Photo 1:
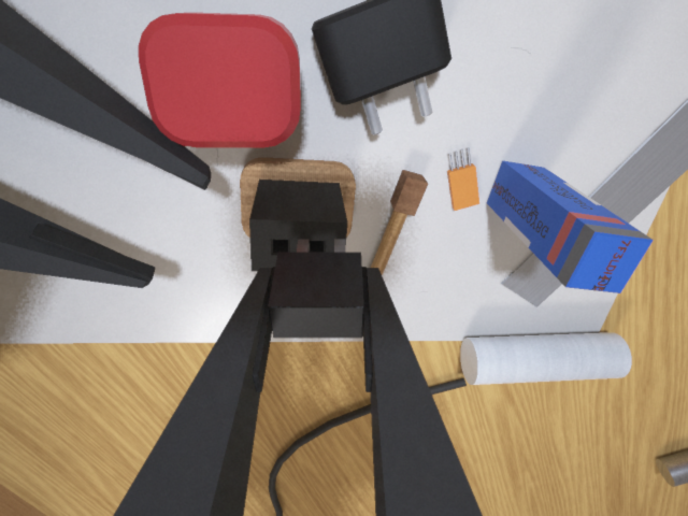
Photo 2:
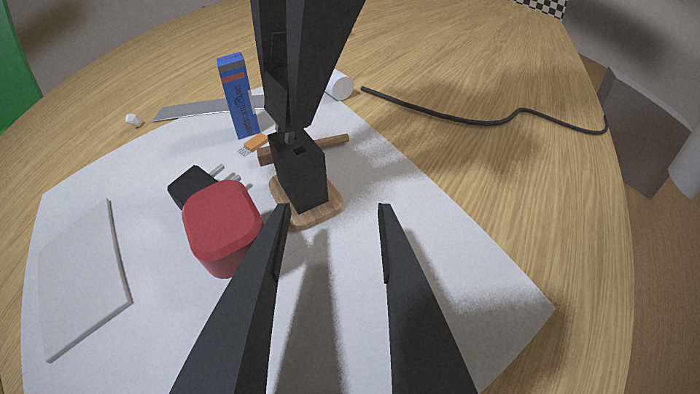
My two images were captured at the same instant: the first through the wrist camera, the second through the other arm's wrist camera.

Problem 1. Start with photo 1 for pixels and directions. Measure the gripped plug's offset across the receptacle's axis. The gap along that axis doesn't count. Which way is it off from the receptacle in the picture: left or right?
Right
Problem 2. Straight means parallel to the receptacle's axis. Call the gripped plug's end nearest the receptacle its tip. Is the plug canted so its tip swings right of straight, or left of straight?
Right
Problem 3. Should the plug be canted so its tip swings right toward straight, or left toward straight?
Left
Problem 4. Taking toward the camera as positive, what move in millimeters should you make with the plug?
-2 mm
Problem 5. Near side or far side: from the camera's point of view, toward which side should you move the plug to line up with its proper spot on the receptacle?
Far side
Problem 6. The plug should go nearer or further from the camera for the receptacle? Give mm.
Further, 2 mm.
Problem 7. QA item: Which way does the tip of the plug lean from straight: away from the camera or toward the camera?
The tip leans 10° toward the camera.
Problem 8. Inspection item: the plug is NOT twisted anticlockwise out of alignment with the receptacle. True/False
False
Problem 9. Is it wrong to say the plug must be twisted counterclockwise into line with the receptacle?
Yes
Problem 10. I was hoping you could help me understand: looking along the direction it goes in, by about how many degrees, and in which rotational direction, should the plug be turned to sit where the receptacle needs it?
5° clockwise
